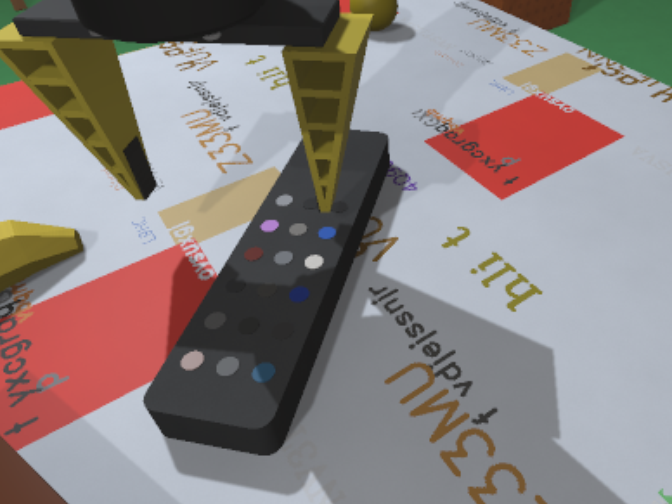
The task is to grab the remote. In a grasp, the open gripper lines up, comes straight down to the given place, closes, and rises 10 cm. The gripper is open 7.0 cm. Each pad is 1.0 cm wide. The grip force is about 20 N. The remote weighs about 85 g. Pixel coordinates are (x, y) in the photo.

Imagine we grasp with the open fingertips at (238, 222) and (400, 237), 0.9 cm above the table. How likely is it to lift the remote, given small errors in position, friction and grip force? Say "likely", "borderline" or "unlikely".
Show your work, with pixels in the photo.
Way in: clear.
The fingers overlap it by 0.8 cm from their tips.
Width at the pads: 4.1 cm
Once gripped, the pads press on it head-on.
Weight: about 85 g
Center of mass: (298, 251), 1.3 cm horizontally from the middle of where it's gripped
The pads can hold that.
Answer: likely
